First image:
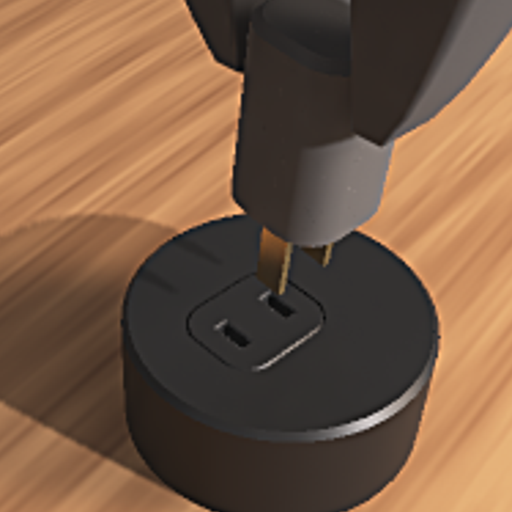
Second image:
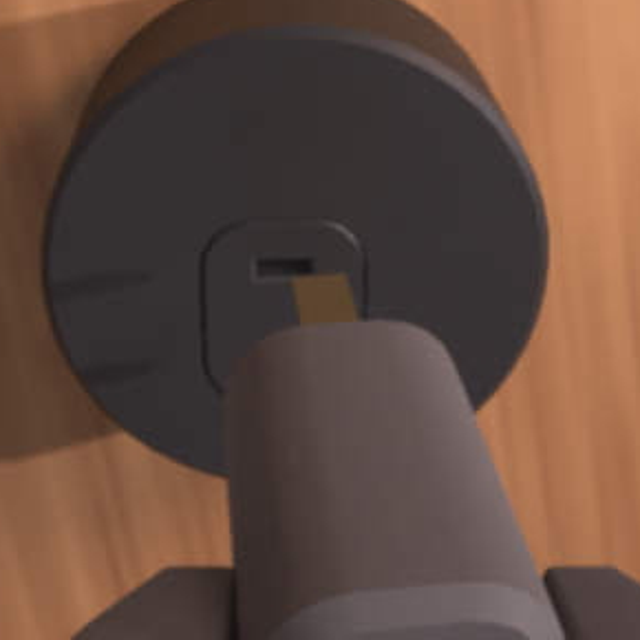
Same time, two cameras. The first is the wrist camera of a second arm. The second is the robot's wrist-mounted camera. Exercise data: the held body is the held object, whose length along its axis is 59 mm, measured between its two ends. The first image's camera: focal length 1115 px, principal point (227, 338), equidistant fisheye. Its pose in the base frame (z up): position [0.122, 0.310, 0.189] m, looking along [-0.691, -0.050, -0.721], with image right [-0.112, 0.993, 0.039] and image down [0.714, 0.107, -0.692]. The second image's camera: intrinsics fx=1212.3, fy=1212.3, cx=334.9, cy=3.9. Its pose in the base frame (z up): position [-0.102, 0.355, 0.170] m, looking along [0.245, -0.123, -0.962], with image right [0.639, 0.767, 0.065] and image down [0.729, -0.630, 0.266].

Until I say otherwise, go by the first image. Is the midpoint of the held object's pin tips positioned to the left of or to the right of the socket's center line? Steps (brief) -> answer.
Leading end at (292, 271), socket at (255, 319)
Gap along the axis ≈ 12.7 mm
Pushed straight in, it lands at (287, 317)
Its miss has a component of 31.0 px right
Scale that way ≈ 4.89 px/mm
Offset = 31.0 / 4.89 = 6.3 mm
So: right

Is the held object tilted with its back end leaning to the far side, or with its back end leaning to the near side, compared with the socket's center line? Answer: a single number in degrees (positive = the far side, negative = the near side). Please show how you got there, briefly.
If it were straight, the held object would be seen about 48° from end-on
It's seen about 45° from end-on
Its back end leans 48 - 45 = 3° to the near side, so its leading end points to the far side
So: -3

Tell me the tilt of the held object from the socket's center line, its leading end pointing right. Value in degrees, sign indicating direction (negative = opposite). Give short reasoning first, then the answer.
Leading end at (292, 271)
50 mm back along its center line: (329, 61)
If it were straight, that would be at (314, 52)
The difference has a component of 14.7 px right
At about 5.98 px/mm, that's 14.7 / 5.98 = 2.5 mm
Its back end leans asin(2.5 / 50) = 3° that way, so its leading end points left
So: -3

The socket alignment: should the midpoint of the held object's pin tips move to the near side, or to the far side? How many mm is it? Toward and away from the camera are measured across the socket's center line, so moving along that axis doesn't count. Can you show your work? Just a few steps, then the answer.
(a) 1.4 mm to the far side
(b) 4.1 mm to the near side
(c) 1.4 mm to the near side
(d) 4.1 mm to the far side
The first image: leading end at (292, 271), socket at (255, 319)
The second image: leading end at (318, 327), socket at (284, 313)
Let g be the gap along the axis, d the offset away from the first image's camera, and s the offset to the right in the first image
s ≈ 6.3 mm
In the first image it looks 9.9 mm out along the axis: 0.71 g + 0.71 d - 0.01 s = 9.9
In the second image it looks 1.9 mm out along the axis: 0.5 g - 0.67 d - 0.55 s = 1.9
Solving: g = 12.6 mm, d = 1.4 mm
So: c
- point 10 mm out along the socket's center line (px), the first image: (258, 283)
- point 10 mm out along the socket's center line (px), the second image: (286, 355)
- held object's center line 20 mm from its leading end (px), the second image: (341, 428)
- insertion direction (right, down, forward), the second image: [-0.06, -0.27, 0.96]
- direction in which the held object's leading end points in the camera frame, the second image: [-0.13, -0.27, 0.96]
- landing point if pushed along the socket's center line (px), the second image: (313, 276)

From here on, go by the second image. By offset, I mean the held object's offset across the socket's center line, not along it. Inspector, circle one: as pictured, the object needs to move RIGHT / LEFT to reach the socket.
Left

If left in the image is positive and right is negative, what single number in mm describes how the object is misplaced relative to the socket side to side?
-4.1 mm
